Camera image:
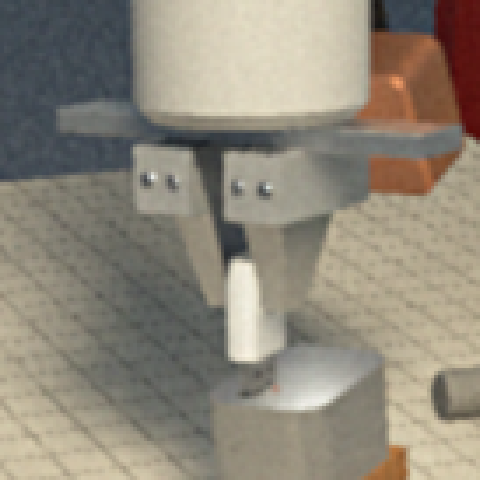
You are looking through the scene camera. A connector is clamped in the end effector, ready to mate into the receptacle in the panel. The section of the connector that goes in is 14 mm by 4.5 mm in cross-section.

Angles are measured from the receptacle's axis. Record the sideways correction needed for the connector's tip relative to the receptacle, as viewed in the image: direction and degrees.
Right, 3°
